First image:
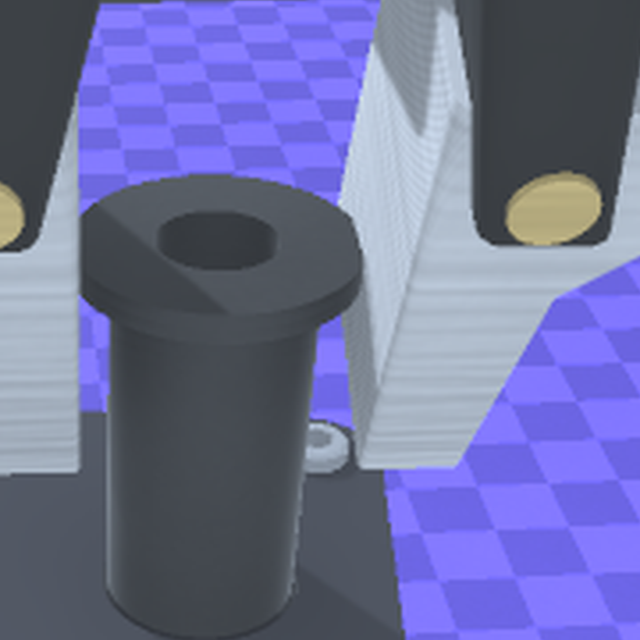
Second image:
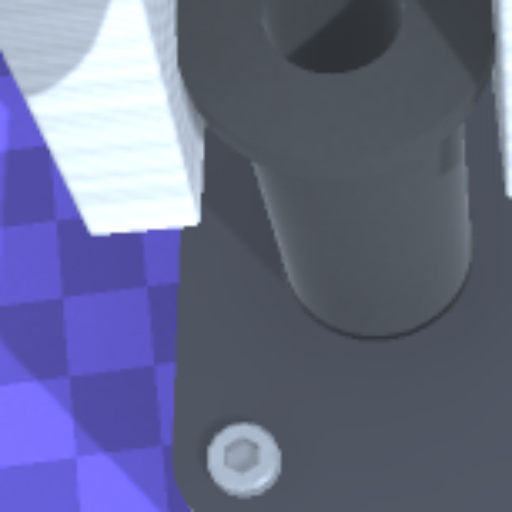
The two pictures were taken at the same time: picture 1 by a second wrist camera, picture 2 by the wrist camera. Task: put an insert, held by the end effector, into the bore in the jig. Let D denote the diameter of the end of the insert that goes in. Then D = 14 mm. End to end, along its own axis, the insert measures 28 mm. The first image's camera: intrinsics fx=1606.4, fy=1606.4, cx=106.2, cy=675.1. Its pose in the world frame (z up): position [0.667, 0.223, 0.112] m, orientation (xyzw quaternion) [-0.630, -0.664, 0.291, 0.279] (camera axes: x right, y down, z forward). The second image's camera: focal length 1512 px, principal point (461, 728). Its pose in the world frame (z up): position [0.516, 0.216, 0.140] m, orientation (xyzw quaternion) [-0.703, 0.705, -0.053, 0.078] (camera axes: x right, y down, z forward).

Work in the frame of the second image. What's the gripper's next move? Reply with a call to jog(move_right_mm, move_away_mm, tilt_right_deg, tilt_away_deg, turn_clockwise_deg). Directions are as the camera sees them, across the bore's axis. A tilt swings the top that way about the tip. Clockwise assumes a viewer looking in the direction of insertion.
jog(0.0, 0.0, 0, 0, 0)
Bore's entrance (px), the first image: (199, 578)
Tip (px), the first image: (199, 576)
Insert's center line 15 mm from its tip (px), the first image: (208, 408)
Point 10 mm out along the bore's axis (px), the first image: (205, 469)
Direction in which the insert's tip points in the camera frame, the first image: [0.00, 0.74, 0.67]
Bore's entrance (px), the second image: (377, 250)
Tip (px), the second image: (377, 249)
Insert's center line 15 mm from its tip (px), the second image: (356, 135)
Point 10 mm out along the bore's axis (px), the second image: (364, 178)
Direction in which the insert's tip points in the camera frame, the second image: [0.04, 0.18, 0.98]
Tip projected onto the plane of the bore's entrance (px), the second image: (377, 250)
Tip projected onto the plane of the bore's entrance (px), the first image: (199, 578)
